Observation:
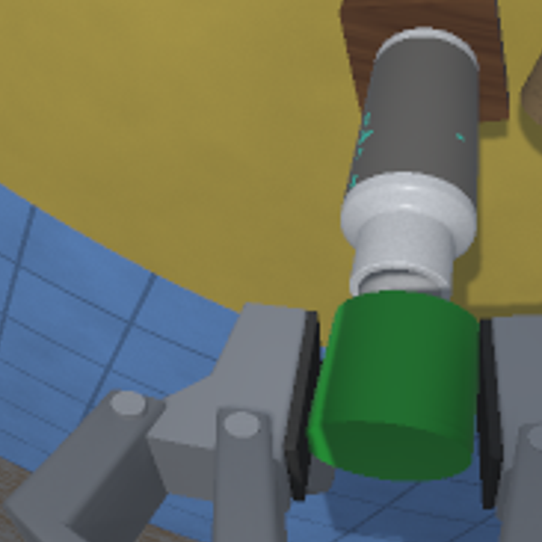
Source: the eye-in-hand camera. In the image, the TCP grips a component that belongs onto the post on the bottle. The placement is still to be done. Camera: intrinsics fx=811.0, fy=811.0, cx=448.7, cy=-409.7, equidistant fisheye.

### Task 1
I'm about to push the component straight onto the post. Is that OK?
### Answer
No. Swing the component's back end 3.7° nearer to the camera, pivoting on its leading end. Move the component 2.0 mm to the left and 6.1 mm further from the camera. Then guide it straight on.
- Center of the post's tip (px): x=399, y=293
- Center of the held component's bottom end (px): x=407, y=327
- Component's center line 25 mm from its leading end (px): x=387, y=450
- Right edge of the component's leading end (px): x=481, y=335
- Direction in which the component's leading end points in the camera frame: [0.08, -0.08, 0.99]
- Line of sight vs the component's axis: 57.3°
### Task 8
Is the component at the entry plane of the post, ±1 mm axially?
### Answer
No
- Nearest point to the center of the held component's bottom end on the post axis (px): x=393, y=345
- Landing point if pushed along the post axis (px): x=413, y=274
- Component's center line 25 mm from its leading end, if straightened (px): x=394, y=447
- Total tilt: 4.1°
